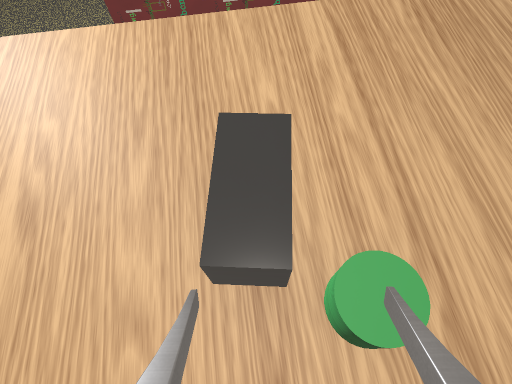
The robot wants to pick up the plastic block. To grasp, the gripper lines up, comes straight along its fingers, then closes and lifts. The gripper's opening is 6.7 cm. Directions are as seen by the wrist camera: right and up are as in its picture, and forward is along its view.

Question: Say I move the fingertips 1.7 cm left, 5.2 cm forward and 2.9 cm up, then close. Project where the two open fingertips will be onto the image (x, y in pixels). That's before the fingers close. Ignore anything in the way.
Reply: (183, 209) and (311, 207)

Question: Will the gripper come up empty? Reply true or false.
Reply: false
